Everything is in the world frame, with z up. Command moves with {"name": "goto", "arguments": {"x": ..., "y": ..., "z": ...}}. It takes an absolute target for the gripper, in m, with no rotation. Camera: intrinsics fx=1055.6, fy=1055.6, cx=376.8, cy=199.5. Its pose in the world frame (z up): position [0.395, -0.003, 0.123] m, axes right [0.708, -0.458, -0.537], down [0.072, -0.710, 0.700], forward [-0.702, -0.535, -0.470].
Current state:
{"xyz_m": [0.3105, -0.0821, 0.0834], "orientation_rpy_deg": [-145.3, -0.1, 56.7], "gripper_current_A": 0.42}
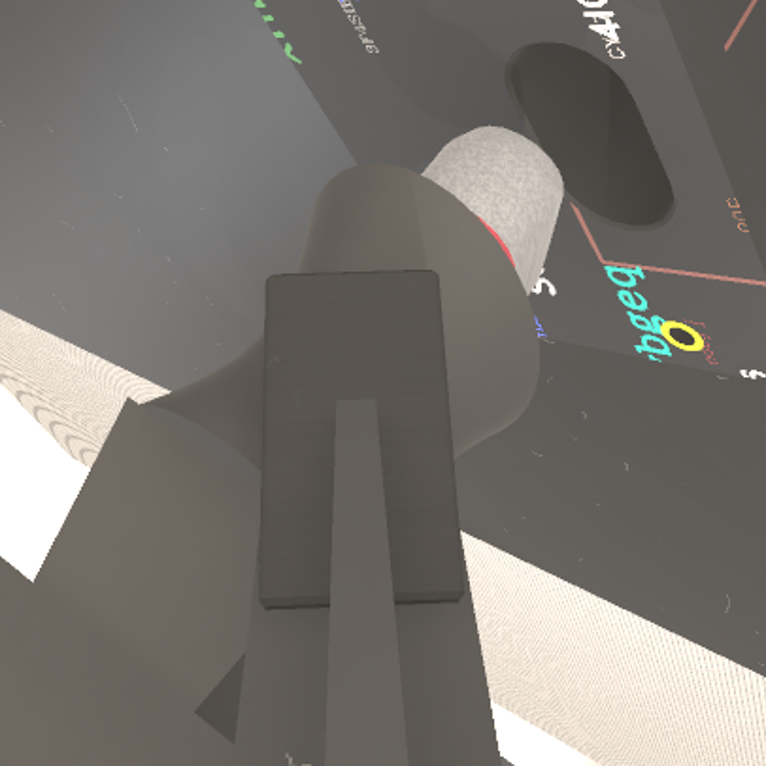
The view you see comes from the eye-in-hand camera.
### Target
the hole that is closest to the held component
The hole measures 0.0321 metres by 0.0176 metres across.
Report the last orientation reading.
[-145.3, -0.1, 56.7]
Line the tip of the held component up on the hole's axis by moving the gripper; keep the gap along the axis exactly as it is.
{"name": "goto", "arguments": {"x": 0.3174, "y": -0.0821, "z": 0.0834}}
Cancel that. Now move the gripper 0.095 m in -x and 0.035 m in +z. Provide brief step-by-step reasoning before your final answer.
Now at [0.3105, -0.0821, 0.0834]
Move by [-0.0950, 0.0000, 0.0350]
x: 0.3105 - 0.0950 = 0.2155
y: -0.0821 + 0.0000 = -0.0821
z: 0.0834 + 0.0350 = 0.1184
So: {"name": "goto", "arguments": {"x": 0.2155, "y": -0.0821, "z": 0.1184}}
